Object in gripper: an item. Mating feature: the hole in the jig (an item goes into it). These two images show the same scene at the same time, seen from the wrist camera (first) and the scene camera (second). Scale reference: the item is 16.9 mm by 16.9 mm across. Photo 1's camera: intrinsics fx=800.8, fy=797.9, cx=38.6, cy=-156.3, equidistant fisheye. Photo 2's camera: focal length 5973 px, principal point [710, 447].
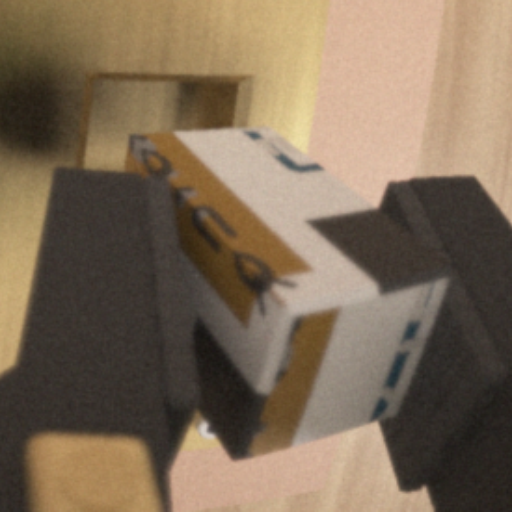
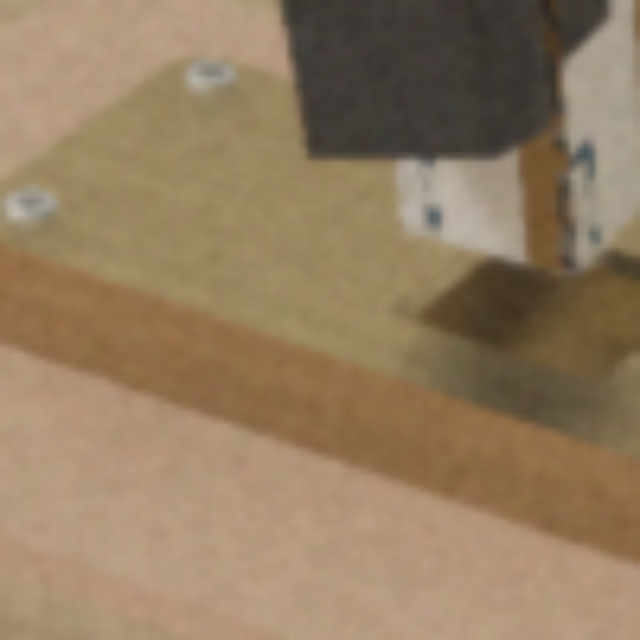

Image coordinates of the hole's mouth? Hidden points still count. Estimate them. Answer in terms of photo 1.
[162, 156]
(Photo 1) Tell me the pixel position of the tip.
[186, 195]
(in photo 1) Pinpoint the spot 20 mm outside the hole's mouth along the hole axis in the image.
[217, 228]
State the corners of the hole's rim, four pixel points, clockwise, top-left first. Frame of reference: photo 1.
[96, 82], [243, 85], [221, 220], [79, 223]
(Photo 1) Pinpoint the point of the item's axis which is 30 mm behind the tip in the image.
[333, 353]
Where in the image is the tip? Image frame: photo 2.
[539, 208]
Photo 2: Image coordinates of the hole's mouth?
[552, 297]
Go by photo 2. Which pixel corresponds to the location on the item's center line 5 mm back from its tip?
[535, 158]
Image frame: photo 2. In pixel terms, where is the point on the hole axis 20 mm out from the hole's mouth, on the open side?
[568, 89]
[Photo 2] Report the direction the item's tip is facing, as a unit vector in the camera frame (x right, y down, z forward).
[0.05, 0.81, 0.59]
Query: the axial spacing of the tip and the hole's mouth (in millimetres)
8.5 mm
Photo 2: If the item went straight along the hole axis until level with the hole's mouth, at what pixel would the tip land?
[533, 295]
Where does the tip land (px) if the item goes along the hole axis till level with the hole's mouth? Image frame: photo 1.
[165, 167]
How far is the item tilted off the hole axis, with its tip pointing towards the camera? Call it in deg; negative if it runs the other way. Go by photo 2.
-5.0
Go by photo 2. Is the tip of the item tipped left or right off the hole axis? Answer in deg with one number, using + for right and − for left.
+7.4
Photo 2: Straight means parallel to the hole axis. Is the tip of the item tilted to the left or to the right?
The tip is tilted to the right.
